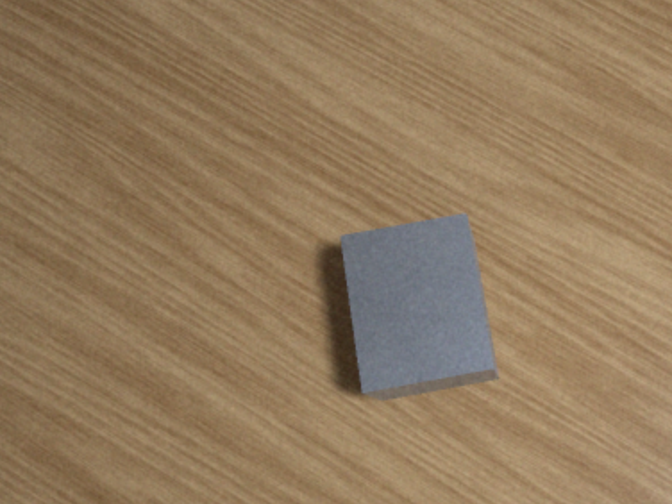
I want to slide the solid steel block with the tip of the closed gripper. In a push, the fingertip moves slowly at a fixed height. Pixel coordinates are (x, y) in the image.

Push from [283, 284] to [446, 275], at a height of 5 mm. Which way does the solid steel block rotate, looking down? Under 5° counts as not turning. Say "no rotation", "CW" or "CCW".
CW

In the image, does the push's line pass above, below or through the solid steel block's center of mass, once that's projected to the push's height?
Above it

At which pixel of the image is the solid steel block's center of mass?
[422, 310]

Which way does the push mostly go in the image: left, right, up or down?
right
